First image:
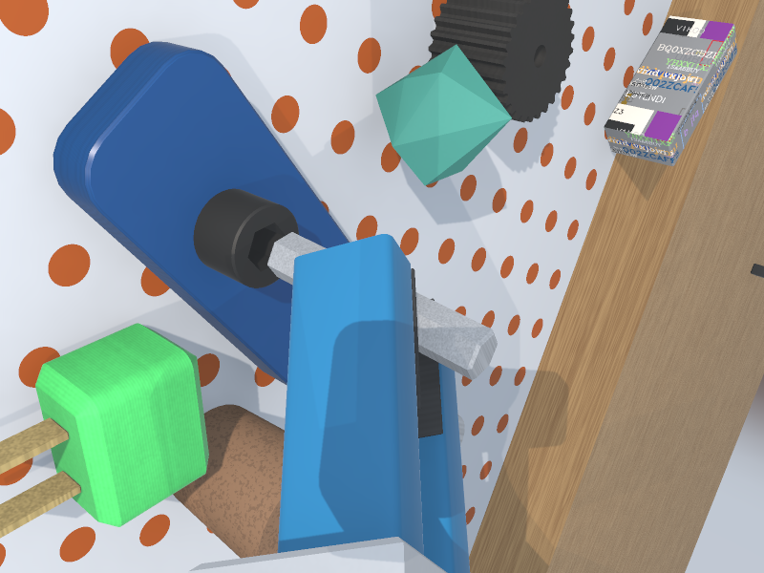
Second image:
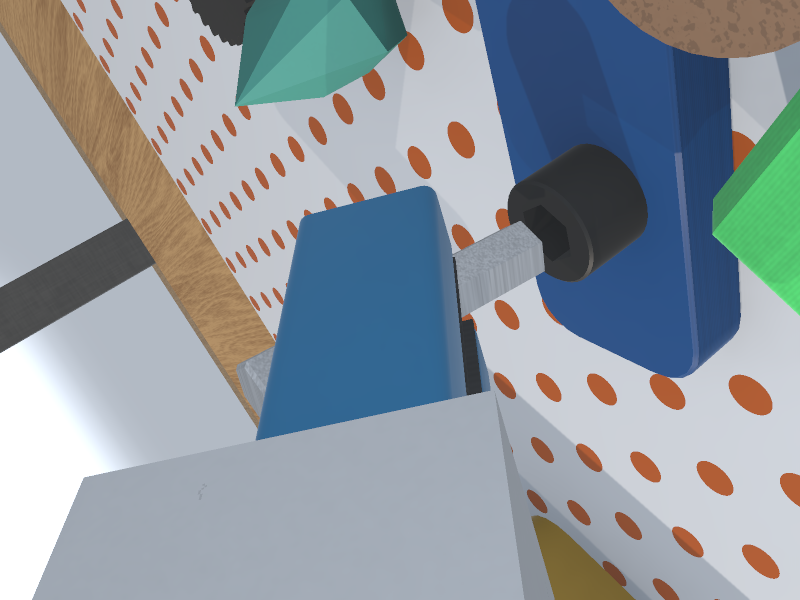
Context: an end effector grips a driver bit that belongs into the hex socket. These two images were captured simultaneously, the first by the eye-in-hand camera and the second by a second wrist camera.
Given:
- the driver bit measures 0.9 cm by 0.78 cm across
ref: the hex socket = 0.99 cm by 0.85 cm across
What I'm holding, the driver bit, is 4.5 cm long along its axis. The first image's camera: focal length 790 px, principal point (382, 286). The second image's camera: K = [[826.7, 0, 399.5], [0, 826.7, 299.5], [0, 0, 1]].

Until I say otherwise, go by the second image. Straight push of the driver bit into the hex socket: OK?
No. Swing the driver bit's tail end 6 degrees down in the image and 5 degrees away from the camera, pivoting on its tip. Then guide it straight in.
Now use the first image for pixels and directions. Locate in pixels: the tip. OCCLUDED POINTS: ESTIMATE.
(282, 253)
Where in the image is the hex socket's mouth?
(267, 247)
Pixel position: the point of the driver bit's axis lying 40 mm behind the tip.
(461, 344)
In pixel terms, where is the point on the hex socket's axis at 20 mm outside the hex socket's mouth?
(343, 280)
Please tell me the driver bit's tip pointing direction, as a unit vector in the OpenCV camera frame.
[-0.79, -0.39, 0.48]
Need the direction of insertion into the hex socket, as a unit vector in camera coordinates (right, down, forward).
[-0.75, -0.32, 0.58]
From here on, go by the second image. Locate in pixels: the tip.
(526, 247)
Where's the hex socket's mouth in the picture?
(546, 233)
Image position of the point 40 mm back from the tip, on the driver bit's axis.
(285, 376)
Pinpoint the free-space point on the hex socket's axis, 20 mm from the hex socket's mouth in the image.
(442, 307)
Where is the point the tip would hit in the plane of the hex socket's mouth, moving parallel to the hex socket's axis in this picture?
(546, 233)
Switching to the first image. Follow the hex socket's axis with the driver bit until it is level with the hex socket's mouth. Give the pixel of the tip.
(268, 246)
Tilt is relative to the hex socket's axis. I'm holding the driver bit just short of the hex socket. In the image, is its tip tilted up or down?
Up
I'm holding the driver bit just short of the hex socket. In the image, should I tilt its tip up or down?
Down
